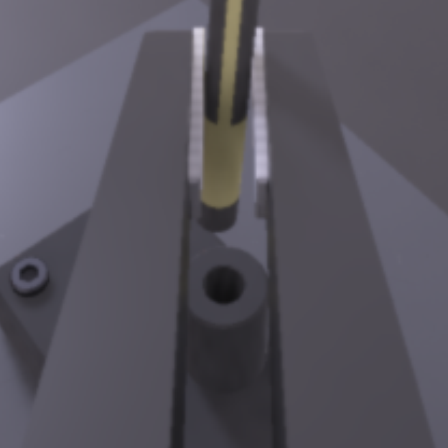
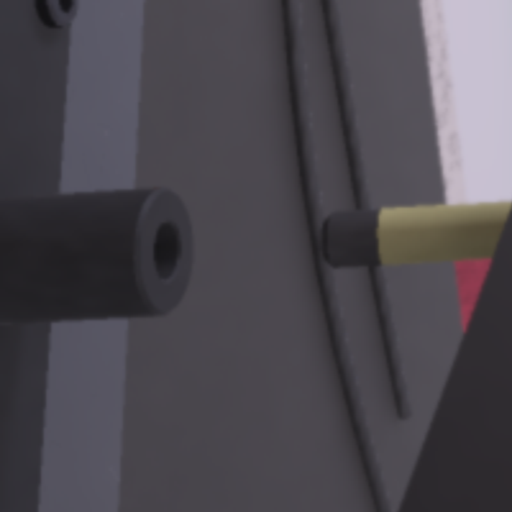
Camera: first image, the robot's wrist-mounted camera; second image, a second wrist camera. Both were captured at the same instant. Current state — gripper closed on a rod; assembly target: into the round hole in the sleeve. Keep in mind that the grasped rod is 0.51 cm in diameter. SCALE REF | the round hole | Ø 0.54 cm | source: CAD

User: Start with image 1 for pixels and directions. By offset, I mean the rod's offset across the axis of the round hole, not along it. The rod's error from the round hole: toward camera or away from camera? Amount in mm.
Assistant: Toward camera, 1 mm.
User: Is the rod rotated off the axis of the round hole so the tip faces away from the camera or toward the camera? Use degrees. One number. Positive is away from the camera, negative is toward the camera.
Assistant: -4
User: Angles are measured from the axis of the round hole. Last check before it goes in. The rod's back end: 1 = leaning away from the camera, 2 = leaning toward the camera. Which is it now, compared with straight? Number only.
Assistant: 1
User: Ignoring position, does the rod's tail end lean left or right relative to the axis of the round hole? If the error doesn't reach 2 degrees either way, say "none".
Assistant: right
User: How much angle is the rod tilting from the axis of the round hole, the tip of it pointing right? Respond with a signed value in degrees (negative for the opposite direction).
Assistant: -4
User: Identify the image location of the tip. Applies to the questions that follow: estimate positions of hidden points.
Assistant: (215, 219)
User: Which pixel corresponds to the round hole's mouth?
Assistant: (224, 284)
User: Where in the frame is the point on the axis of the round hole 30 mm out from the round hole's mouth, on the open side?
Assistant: (223, 137)
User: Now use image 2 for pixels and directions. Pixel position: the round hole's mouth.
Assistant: (168, 250)
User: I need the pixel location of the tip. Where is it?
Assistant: (325, 240)
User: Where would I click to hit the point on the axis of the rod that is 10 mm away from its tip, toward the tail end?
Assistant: (434, 233)
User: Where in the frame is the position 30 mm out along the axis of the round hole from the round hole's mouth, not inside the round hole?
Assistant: (483, 232)
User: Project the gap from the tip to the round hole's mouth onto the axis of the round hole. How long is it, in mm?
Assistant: 16 mm
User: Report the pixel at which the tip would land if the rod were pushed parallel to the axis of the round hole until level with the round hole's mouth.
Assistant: (162, 250)
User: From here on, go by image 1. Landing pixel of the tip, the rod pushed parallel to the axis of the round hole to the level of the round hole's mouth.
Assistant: (217, 290)
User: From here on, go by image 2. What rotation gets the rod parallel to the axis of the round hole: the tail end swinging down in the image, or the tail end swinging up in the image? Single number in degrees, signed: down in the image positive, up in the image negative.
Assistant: 0
